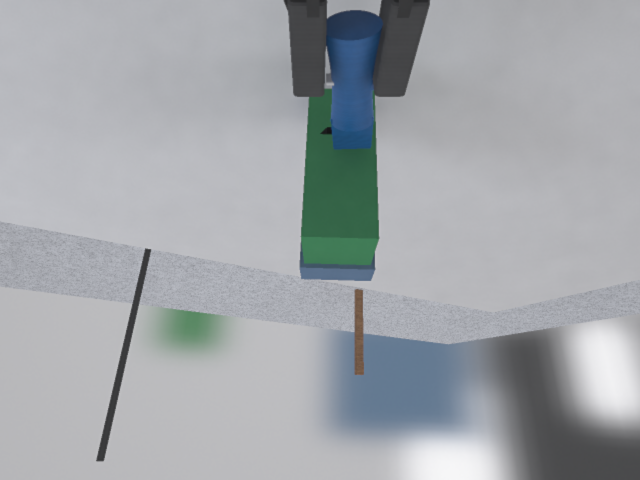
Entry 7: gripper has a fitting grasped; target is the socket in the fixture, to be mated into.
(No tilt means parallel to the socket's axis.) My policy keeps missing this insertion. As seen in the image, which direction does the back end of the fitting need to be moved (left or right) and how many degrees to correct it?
Right, 3 degrees
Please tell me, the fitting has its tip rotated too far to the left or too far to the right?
Too far to the right.
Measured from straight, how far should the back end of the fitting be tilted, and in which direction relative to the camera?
7°, away from the camera
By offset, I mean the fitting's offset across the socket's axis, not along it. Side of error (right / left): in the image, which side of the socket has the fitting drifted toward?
Right
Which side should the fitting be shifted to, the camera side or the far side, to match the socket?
The far side, 7 mm.
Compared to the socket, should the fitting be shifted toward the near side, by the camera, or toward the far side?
Toward the far side, 7 mm.
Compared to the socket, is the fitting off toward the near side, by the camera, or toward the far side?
Toward the near side, 7 mm.
